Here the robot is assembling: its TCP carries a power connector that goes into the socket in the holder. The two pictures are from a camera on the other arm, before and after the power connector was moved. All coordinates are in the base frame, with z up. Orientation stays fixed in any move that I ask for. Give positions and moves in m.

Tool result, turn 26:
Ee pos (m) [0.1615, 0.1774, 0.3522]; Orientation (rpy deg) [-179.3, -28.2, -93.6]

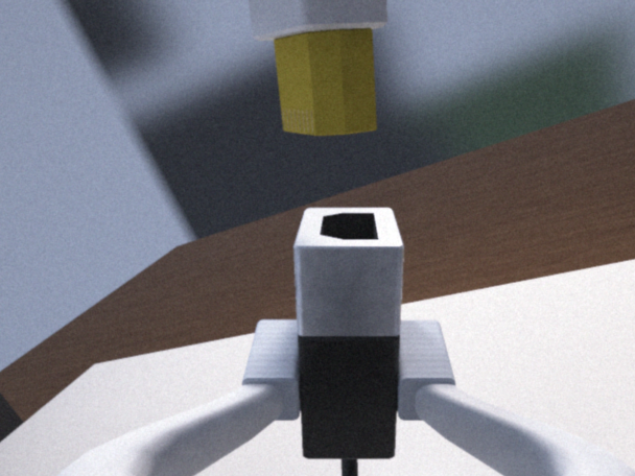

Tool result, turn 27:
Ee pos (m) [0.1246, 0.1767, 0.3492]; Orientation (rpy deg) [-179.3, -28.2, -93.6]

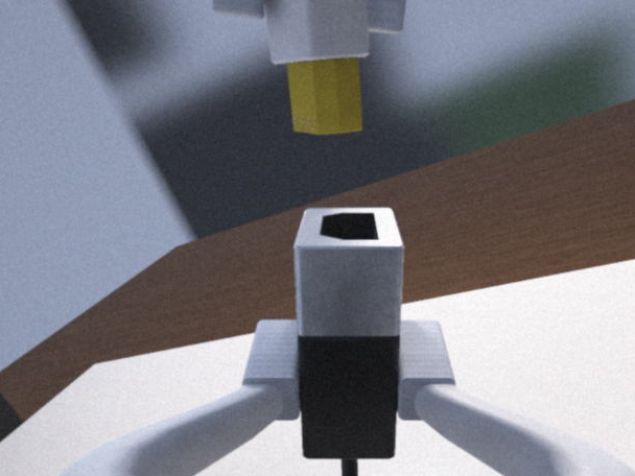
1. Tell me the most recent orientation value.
[-179.3, -28.2, -93.6]

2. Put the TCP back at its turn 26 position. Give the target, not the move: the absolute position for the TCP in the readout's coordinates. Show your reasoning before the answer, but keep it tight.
Now at [0.1246, 0.1767, 0.3492]
Move by [0.0369, 0.0007, 0.0030]
x: 0.1246 + 0.0369 = 0.1615
y: 0.1767 + 0.0007 = 0.1774
z: 0.3492 + 0.0030 = 0.3522
=> [0.1615, 0.1774, 0.3522]
